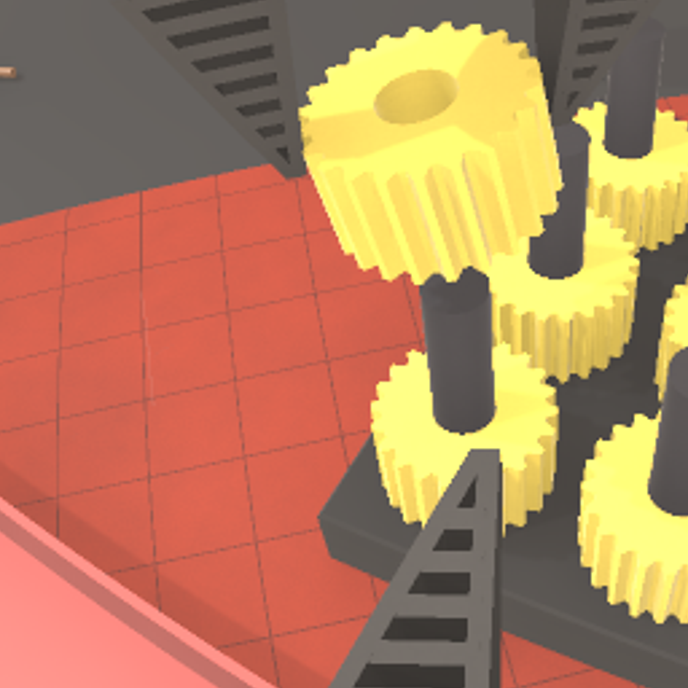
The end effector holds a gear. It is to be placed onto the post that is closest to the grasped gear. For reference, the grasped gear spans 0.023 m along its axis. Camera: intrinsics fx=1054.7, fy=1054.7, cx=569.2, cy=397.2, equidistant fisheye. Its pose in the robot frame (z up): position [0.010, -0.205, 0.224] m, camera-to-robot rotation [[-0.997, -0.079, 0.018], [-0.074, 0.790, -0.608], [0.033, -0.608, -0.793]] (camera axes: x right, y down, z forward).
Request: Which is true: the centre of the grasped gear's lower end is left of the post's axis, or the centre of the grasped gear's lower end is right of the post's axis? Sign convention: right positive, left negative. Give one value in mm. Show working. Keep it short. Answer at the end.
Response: Leading end at (447, 196), post at (455, 287)
Gap along the axis ≈ 20.8 mm
Pushed straight on, it lands at (452, 280)
Its miss has a component of 1.6 px left
Scale that way ≈ 5.36 px/mm
Offset = 1.6 / 5.36 = 0.3 mm
Final answer: -0.3
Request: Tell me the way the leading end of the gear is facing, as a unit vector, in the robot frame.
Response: [-0.17, -0.05, -0.98]
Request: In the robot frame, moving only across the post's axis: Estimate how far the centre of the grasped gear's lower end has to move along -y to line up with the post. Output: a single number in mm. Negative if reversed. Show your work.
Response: Move right ≈ 0.3 mm, along [-0.98, -0.20, 0.00]
Move farther from the camera ≈ -2.0 mm, along [0.20, -0.98, 0.00]
y: 0.3 × -0.2 + -2.0 × -0.98 = 1.9 mm
Final answer: -1.9
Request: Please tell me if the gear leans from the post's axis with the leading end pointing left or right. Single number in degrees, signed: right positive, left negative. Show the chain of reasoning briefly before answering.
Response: Leading end at (447, 196)
20 mm back along its center line: (419, 108)
If it were straight, that would be at (441, 104)
The difference has a component of 21.8 px left
At about 6.25 px/mm, that's 21.8 / 6.25 = 3.5 mm
Its top leans asin(3.5 / 20) = 10° that way, so its leading end points right
Final answer: 10
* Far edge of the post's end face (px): (453, 262)
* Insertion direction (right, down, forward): [-0.03, 0.61, 0.79]
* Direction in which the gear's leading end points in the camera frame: [0.14, 0.57, 0.81]
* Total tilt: 10°
